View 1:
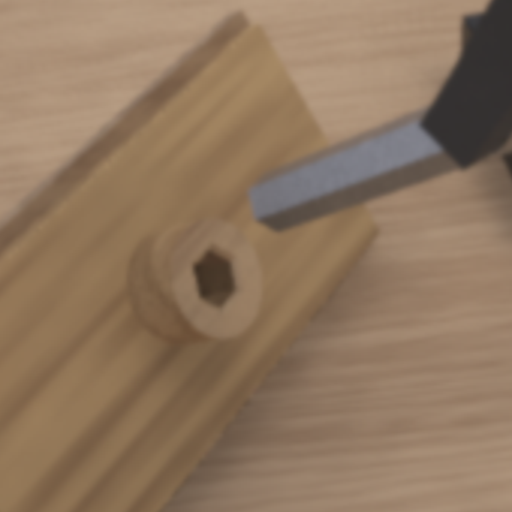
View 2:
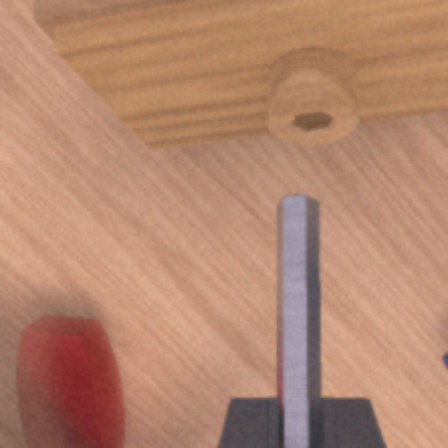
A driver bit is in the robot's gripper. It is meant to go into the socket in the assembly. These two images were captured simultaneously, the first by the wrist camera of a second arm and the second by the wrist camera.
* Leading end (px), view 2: (297, 201)
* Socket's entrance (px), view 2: (312, 124)
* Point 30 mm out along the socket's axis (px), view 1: (350, 251)
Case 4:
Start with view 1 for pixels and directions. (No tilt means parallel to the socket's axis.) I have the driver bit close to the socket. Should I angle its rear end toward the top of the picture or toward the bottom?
Bottom
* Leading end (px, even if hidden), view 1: (268, 204)
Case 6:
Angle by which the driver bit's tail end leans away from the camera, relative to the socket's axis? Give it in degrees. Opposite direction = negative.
-2
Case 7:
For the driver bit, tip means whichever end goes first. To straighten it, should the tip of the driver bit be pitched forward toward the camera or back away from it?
The tip should be pitched forward toward the camera.
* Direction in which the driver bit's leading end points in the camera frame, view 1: [-0.67, 0.11, 0.74]
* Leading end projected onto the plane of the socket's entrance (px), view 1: (176, 228)
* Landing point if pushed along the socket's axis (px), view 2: (296, 99)
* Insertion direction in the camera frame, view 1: [-0.71, 0.05, 0.71]
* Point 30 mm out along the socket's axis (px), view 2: (314, 254)
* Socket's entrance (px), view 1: (218, 278)
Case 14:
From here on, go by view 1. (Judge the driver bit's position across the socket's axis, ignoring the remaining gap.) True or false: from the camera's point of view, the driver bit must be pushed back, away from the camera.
True
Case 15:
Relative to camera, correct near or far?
Far
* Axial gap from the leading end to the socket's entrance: 21.9 mm
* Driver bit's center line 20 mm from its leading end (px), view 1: (363, 167)
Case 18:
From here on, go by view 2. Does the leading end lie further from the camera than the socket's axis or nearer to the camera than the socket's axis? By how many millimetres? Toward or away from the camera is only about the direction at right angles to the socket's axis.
10.9 mm nearer
